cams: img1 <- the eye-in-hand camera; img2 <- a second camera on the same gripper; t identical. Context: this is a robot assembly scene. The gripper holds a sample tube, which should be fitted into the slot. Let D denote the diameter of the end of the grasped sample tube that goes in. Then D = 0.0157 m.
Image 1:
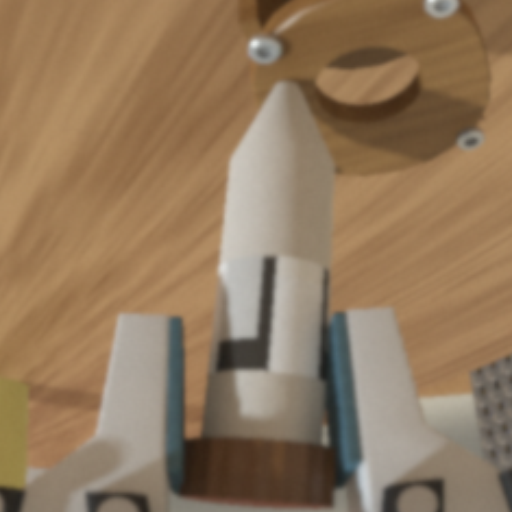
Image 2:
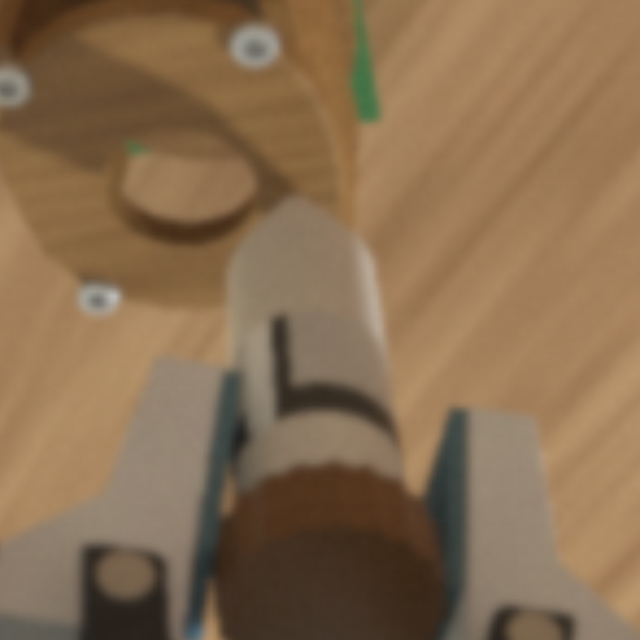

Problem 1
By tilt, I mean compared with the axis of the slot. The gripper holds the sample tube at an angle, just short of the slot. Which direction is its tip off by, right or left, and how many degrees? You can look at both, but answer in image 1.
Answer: Right, 6 degrees

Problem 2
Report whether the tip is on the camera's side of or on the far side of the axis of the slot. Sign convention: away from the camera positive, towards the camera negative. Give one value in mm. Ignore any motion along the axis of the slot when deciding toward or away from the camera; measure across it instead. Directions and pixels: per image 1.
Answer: -3

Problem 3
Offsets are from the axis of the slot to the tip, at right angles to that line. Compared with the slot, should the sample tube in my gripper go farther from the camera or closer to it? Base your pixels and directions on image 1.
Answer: It should go farther from the camera.

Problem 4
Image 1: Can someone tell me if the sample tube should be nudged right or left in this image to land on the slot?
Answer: It should be nudged right.

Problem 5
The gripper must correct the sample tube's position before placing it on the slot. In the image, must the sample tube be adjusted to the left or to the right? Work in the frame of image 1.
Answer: To the right

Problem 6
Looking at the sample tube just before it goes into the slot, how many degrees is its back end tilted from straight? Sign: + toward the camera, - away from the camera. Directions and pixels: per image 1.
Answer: -11°

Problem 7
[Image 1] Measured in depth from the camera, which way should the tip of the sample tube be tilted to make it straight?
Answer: Away from the camera

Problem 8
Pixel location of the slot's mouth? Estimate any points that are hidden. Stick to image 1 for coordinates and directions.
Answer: (369, 86)

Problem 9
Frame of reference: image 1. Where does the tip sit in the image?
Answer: (287, 87)

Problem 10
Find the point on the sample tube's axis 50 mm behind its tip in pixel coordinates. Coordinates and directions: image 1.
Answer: (264, 401)

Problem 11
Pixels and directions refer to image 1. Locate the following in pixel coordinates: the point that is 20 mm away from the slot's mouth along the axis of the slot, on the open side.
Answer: (385, 184)

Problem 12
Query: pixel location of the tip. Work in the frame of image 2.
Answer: (295, 210)

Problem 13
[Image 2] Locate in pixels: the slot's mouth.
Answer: (179, 189)

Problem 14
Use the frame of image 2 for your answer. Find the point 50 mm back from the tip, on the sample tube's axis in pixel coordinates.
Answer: (320, 500)

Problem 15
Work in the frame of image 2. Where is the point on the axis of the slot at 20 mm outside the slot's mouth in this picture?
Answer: (158, 316)

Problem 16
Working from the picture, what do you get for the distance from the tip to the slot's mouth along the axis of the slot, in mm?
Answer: 1 mm

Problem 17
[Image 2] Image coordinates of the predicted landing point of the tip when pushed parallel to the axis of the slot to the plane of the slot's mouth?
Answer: (295, 206)

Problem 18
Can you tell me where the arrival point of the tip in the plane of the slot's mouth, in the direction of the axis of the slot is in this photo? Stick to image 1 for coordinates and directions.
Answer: (286, 85)

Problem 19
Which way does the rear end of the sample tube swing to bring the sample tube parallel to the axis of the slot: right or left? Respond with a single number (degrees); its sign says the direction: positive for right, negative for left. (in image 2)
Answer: -5
